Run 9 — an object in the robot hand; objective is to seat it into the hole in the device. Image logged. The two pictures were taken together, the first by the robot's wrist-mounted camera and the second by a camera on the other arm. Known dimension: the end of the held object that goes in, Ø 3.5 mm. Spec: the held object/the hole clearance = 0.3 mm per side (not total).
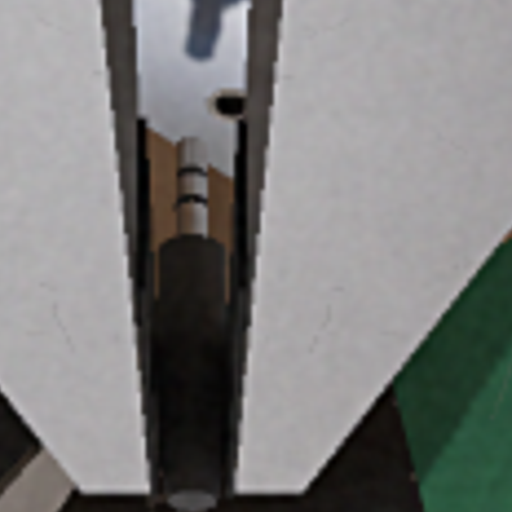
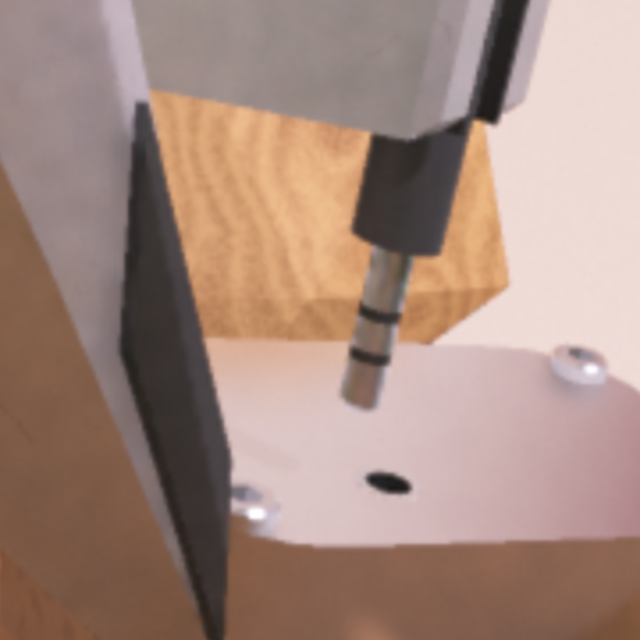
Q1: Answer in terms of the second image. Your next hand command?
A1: Tilt the object's rear end 5 degrees toward the camera, pivoting on its leading end. Shift the object 4 mm right and 3 mm away from the camera. Then push it straight in.
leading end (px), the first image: [191, 143]
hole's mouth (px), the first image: [232, 105]
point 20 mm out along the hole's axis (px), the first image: [217, 261]
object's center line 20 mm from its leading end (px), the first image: [192, 304]
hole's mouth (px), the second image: [388, 483]
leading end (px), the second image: [358, 406]
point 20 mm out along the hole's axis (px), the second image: [440, 263]
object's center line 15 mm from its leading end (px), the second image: [399, 228]
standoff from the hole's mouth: 7 mm
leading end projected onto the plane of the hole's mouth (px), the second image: [340, 486]
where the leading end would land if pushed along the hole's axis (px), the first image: [197, 86]

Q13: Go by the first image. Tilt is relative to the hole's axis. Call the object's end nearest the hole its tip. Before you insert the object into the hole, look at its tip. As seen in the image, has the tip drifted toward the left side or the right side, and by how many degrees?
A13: The left side, 5 degrees
